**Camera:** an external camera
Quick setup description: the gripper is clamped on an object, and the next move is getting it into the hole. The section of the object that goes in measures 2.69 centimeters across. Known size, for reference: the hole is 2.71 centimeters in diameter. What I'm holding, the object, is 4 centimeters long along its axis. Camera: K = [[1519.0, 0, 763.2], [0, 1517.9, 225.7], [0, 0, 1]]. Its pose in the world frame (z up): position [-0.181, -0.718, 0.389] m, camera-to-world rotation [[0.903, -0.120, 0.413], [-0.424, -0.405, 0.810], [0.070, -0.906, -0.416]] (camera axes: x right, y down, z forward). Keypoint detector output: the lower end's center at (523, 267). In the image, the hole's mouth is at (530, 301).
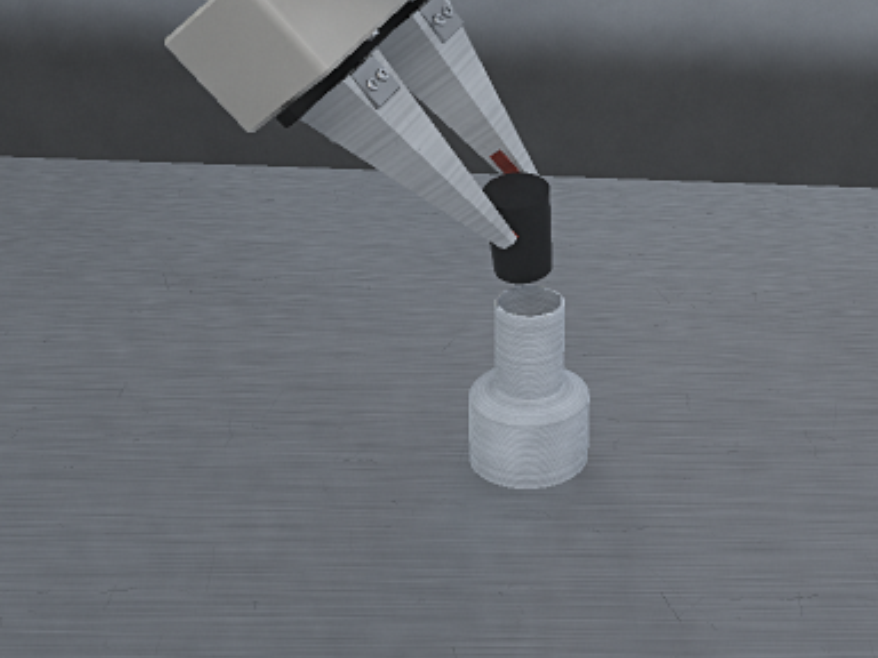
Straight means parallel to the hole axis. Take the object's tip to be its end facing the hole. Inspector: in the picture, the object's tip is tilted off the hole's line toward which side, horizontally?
Right
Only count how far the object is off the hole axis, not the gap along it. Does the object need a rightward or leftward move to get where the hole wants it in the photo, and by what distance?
Rightward, 3.0 mm
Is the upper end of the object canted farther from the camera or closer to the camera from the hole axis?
Closer
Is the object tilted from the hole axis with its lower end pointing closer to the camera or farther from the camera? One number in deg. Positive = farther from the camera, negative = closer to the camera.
+8.9
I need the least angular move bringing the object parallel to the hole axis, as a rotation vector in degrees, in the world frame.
[-7, 7, 0]
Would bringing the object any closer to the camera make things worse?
No
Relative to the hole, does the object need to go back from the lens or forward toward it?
Forward toward the lens, 11.2 mm.
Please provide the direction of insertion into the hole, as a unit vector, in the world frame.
[0.00, 0.00, -1.00]
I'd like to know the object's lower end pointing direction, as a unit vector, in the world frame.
[0.12, 0.12, -0.98]
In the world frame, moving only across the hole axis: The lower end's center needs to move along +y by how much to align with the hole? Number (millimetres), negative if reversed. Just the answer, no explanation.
-11.6
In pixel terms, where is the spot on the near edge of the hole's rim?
(529, 315)
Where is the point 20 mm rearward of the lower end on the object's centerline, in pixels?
(519, 229)
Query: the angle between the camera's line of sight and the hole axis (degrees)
62.2
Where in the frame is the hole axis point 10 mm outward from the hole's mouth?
(530, 280)
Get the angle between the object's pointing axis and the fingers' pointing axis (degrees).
40.2
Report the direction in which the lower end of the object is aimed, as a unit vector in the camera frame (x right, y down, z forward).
[-0.01, 0.83, 0.56]
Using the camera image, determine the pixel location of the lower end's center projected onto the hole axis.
(530, 278)
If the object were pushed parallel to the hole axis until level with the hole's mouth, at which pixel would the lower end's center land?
(523, 289)
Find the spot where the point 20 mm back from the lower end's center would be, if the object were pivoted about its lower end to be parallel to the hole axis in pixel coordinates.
(523, 225)
